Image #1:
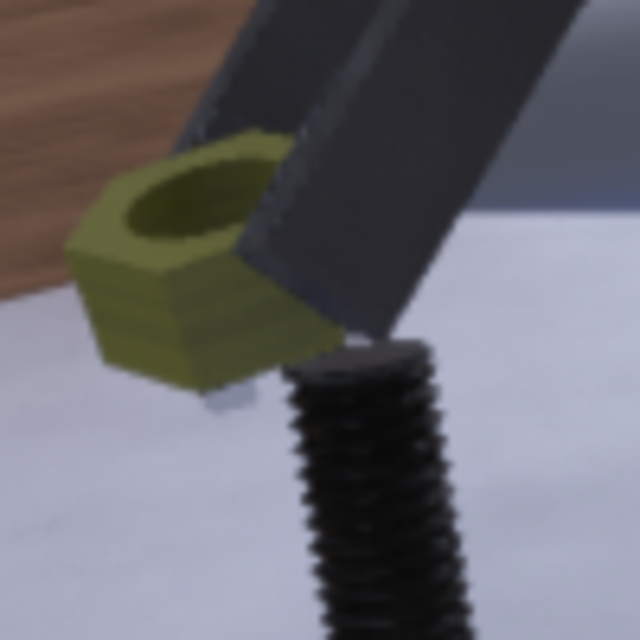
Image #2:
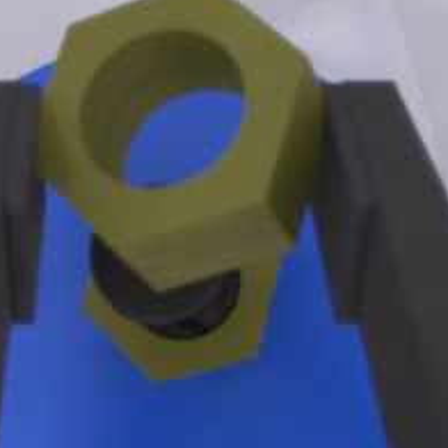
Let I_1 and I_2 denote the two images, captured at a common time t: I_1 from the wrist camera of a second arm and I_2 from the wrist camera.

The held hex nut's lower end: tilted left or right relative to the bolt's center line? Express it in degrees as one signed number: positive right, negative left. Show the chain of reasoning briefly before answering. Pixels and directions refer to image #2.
Lower end at (200, 162)
10 mm back along its center line: (171, 122)
If it were straight, that would be at (194, 143)
The difference has a component of 23.2 px left
At about 10.17 px/mm, that's 23.2 / 10.17 = 2.3 mm
Its tail end leans asin(2.3 / 10) = 13° that way, so its lower end points right
Answer: 13
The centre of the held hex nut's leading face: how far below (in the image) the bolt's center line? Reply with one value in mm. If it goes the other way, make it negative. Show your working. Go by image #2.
Lower end at (200, 162), bolt at (157, 253)
Gap along the axis ≈ 5.3 mm
Pushed straight on, it lands at (202, 170)
Its miss has a component of 81.7 px toward the top of the picture
Scale that way ≈ 8.98 px/mm
Offset = 81.7 / 8.98 = 9.1 mm
Answer: -9.1
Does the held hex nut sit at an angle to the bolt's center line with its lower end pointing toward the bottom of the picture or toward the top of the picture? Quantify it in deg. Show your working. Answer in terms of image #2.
Lower end at (200, 162)
10 mm back along its center line: (171, 122)
If it were straight, that would be at (194, 143)
The difference has a component of 22.6 px toward the top of the picture
At about 9.97 px/mm, that's 22.6 / 9.97 = 2.3 mm
Its tail end leans asin(2.3 / 10) = 13° that way, so its lower end points toward the bottom of the picture
Answer: down, 13°
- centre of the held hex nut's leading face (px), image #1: (244, 318)
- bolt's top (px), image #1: (356, 355)
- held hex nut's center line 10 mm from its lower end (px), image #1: (217, 230)
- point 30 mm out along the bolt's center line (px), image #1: (309, 54)
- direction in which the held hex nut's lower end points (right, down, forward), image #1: [0.26, 0.84, 0.47]
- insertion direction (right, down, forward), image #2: [0.11, 0.16, 0.98]
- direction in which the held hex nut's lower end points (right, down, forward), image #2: [0.33, 0.37, 0.87]
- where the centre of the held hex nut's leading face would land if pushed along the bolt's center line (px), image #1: (253, 370)
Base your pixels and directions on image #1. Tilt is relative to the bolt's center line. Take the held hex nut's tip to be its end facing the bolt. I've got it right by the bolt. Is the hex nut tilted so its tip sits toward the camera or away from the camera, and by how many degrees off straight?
Tip away from the camera, 18°
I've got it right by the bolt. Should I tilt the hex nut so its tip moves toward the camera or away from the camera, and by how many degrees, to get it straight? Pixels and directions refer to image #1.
Tip toward the camera, 18°
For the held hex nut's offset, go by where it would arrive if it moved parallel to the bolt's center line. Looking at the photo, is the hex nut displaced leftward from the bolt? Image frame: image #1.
Yes
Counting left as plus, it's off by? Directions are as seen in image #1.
10.4 mm
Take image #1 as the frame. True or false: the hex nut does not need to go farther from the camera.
True
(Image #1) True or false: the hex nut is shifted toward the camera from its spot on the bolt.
False
